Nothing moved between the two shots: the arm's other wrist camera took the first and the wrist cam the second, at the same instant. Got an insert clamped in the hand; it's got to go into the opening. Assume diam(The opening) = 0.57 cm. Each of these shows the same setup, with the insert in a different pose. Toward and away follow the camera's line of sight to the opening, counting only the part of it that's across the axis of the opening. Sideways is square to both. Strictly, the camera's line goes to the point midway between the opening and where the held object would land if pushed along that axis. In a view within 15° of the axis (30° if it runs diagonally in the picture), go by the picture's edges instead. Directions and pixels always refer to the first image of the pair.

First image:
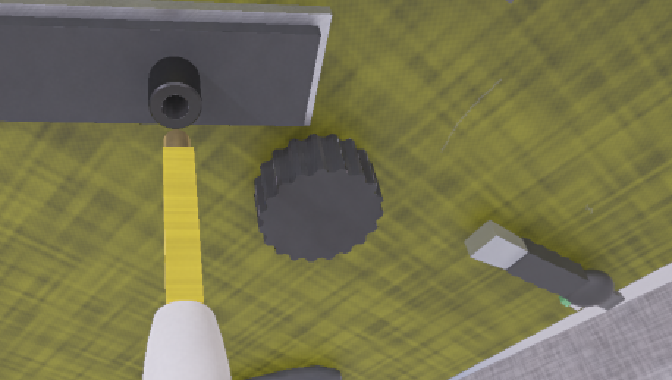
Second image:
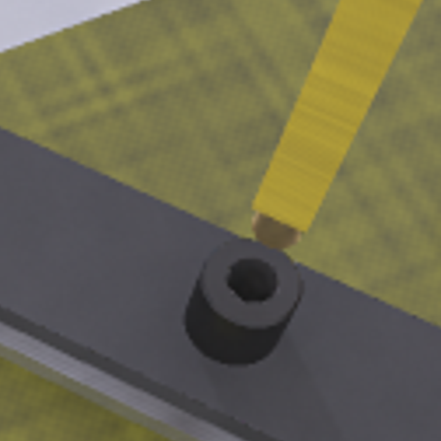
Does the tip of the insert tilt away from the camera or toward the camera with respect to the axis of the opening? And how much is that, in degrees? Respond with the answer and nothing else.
0°
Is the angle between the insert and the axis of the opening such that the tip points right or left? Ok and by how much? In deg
0°
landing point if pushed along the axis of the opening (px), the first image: [175, 107]

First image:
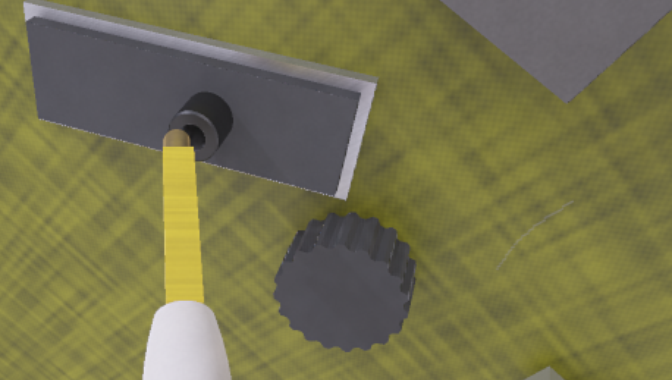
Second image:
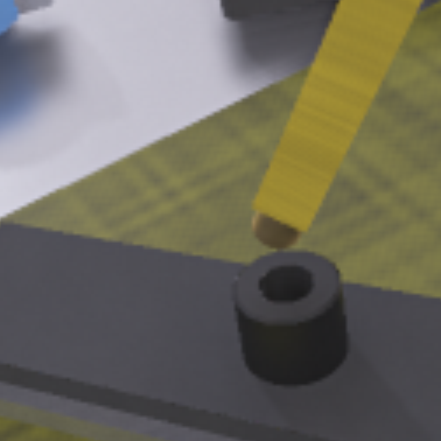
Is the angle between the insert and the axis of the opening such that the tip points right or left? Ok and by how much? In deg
24° left
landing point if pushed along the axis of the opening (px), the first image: [187, 127]

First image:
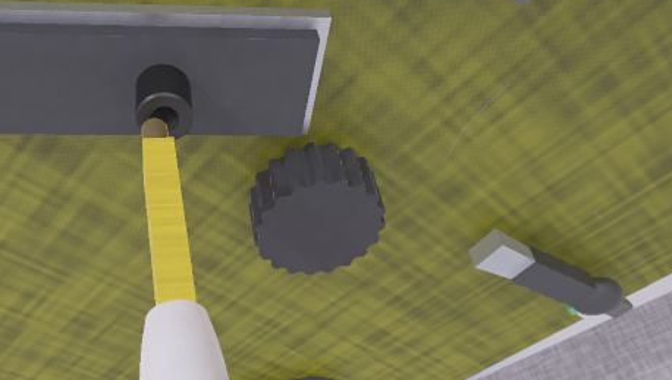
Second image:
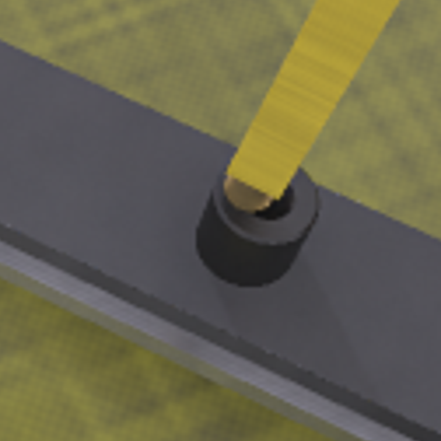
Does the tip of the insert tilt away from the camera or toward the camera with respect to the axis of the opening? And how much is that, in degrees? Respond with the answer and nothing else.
2° toward
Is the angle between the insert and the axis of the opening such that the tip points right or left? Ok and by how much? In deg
3° left
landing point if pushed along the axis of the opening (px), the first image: [154, 124]
